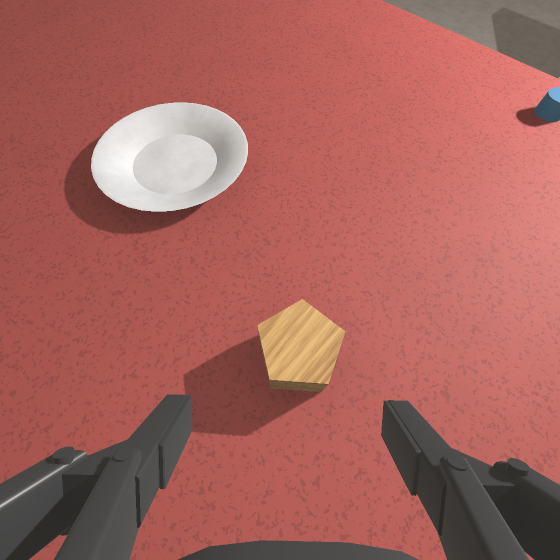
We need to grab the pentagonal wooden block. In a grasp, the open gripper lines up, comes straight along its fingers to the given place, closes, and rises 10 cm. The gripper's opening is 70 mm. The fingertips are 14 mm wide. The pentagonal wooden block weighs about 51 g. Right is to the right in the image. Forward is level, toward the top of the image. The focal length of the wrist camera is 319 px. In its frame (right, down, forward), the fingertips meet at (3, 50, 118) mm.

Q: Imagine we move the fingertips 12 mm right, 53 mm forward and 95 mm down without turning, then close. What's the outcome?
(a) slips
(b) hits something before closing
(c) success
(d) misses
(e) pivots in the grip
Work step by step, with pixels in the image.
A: Open fingertips: (249, 344) and (348, 347)
Their height above the table: 23 mm
Way in: clear.
The fingers overlap it by 20 mm from their tips.
Width at the pads: 57 mm
Once gripped, the pads press on it about 20° from head-on.
Weight: about 51 g
Center of mass: (298, 349)
The pads can hold that.
Answer: c
